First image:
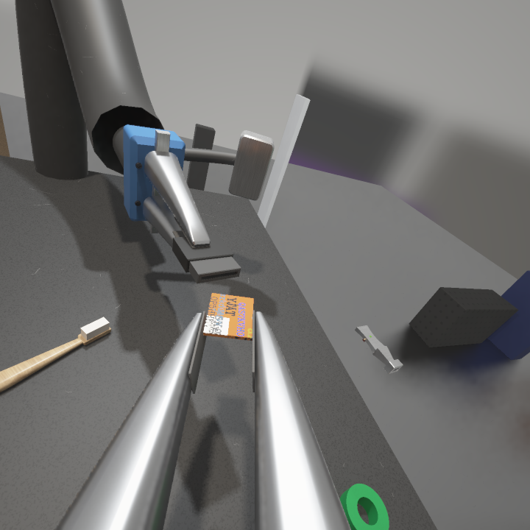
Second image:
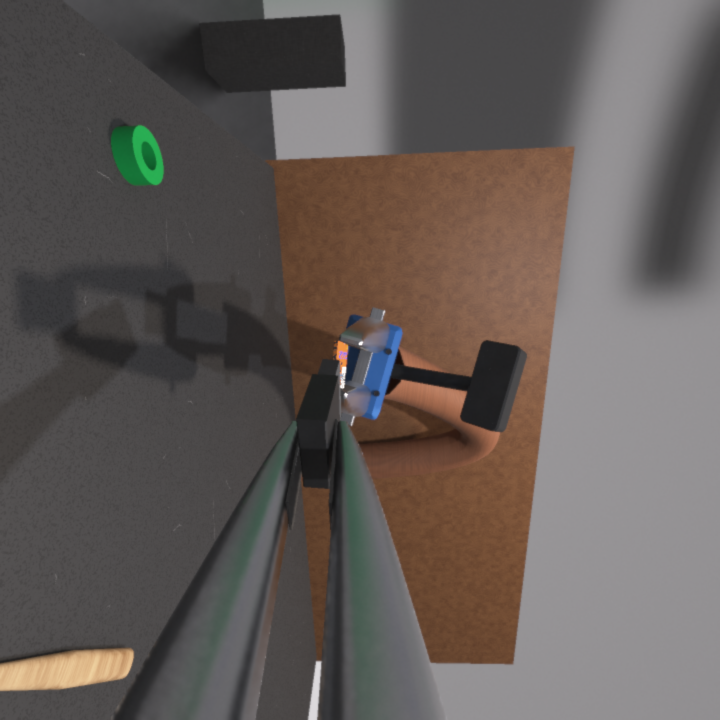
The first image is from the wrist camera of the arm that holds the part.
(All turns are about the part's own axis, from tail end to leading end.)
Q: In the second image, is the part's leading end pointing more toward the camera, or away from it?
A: toward

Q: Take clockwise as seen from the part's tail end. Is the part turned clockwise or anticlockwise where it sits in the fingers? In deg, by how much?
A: 10° clockwise

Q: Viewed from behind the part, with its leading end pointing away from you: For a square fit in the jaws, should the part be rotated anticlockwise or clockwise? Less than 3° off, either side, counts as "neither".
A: anticlockwise

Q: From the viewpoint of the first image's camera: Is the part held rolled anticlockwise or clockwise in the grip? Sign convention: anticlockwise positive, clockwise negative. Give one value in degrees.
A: -10

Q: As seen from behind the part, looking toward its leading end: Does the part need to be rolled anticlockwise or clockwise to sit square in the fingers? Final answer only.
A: anticlockwise
